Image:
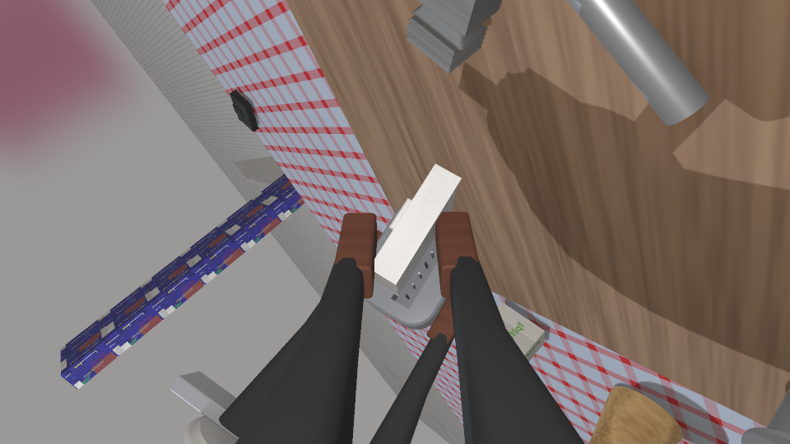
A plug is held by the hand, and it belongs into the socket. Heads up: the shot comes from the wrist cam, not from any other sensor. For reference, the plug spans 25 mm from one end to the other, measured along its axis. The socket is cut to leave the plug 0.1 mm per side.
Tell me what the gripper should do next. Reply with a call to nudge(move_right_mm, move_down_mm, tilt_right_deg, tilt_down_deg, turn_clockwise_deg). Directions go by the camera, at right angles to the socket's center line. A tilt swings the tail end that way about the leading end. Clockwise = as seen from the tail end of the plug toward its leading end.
nudge(0.0, -0.1, -5, 0, 0)

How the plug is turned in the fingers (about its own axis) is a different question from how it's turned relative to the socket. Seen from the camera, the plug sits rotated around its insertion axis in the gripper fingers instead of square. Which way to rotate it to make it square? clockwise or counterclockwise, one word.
counterclockwise
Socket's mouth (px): [422, 267]
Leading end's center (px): [414, 247]
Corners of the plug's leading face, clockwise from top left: [430, 200], [450, 211], [398, 296], [377, 283]
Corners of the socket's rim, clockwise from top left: [434, 226], [452, 236], [408, 309], [390, 298]
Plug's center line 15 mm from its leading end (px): [415, 233]
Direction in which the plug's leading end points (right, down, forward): [0.02, 0.28, 0.96]
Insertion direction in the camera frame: [0.12, 0.28, 0.95]

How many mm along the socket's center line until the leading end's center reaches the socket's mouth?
Can't tell exactly from nearly end-on: roughly 22 to 40 mm. A side view would settle it.
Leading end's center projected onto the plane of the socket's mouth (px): [421, 267]
